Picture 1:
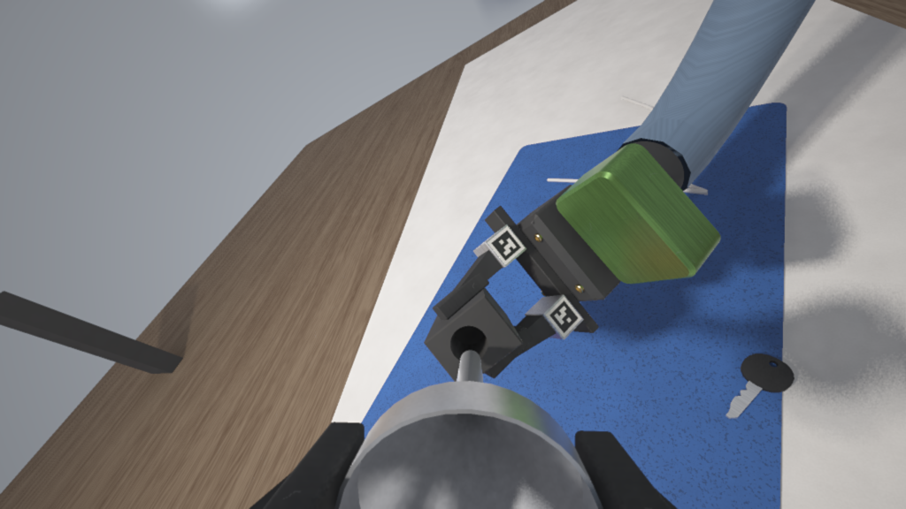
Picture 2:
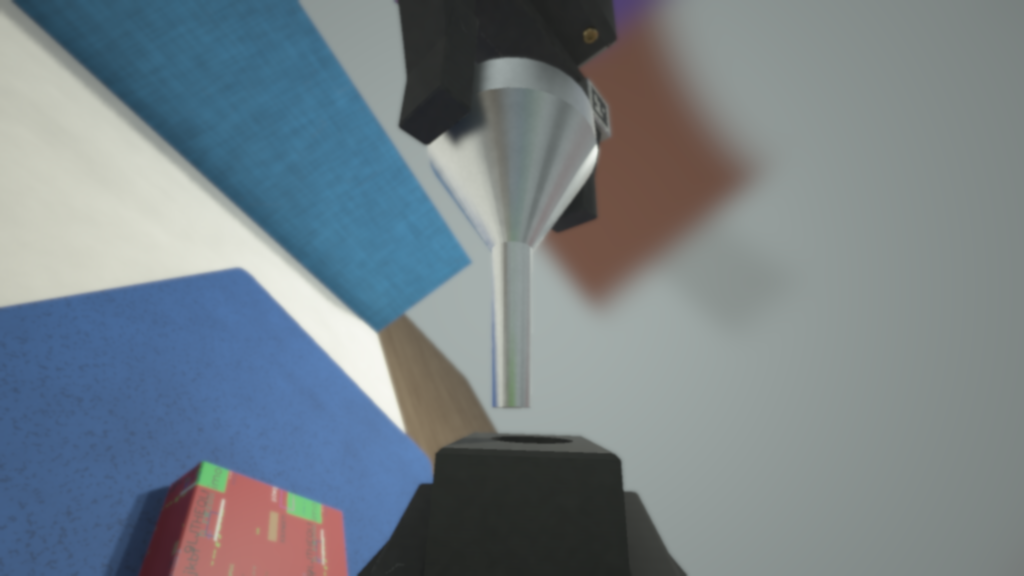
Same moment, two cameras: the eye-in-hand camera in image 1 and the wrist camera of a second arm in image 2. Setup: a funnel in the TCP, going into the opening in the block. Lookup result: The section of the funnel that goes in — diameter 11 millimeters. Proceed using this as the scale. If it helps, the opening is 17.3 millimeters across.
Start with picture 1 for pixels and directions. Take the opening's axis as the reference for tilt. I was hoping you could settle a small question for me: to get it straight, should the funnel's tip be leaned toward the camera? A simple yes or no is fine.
No
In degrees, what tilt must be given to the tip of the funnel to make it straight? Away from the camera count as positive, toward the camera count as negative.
+2.6°
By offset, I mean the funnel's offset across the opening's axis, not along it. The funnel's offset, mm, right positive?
0.7 mm
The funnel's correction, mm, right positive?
-0.7 mm
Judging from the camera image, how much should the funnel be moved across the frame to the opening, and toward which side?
0.7 mm toward the left
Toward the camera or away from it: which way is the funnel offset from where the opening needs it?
Away
